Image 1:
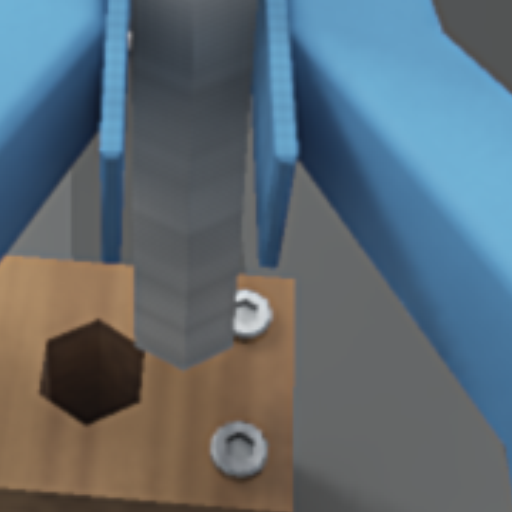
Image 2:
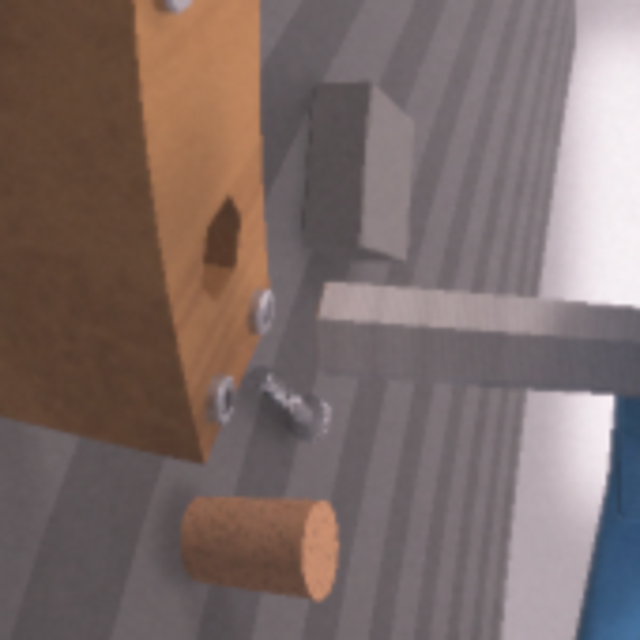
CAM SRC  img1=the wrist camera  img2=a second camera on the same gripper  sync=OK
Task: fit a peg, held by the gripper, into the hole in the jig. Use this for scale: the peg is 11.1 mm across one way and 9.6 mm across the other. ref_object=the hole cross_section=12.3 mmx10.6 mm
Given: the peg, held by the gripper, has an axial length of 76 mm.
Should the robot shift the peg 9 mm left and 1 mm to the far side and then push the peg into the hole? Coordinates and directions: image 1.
No. Tilt the peg's tail end 6° to the near side, pivoting on its tip. Roll it 4° clockwise, as seen from its tail end. Then make that move, and slide it straight in.

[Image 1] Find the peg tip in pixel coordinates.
(183, 324)

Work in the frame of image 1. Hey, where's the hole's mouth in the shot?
(92, 370)

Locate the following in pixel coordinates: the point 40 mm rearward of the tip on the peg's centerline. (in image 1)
(192, 26)

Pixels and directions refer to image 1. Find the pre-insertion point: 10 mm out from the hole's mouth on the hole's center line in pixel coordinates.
(91, 324)

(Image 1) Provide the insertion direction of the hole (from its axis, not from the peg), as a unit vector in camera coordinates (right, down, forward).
[-0.03, 0.69, 0.73]

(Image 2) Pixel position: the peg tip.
(322, 329)

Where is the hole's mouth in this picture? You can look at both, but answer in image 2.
(222, 249)

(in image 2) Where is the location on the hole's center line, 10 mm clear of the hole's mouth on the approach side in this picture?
(307, 264)

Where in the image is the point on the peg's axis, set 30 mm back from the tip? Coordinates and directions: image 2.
(582, 348)

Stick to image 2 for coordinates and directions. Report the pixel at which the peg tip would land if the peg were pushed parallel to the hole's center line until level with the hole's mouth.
(229, 312)

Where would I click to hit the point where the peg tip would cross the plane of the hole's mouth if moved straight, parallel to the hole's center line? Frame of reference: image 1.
(179, 378)

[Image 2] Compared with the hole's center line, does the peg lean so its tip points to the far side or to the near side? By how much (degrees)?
near side, 3°

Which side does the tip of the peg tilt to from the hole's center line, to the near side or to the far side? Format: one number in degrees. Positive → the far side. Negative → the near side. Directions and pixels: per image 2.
-3
